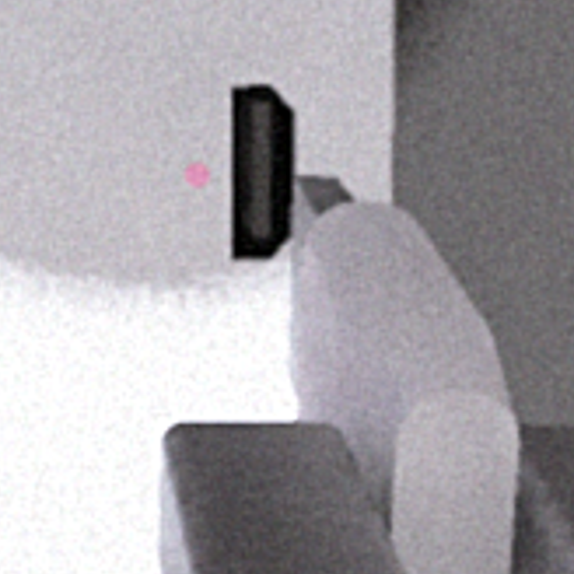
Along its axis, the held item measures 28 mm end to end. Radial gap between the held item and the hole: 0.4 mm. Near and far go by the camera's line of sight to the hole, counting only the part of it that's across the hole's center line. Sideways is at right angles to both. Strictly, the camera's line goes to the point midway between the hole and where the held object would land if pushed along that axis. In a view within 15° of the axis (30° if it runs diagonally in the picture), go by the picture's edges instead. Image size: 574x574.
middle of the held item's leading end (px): x=323, y=274
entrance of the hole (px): x=263, y=172
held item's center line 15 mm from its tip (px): x=382, y=393
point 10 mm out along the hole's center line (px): x=288, y=215
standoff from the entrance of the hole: 24 mm
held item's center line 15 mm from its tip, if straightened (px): x=383, y=376
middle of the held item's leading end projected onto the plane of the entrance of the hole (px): x=257, y=162
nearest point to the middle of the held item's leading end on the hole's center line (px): x=330, y=287

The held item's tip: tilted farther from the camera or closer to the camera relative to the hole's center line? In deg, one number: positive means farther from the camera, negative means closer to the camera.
-3

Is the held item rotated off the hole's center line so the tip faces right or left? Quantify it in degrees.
2 degrees right

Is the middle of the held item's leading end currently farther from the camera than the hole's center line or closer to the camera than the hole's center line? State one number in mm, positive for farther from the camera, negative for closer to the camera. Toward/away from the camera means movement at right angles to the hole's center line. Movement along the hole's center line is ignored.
-1

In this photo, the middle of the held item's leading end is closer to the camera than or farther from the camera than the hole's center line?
closer
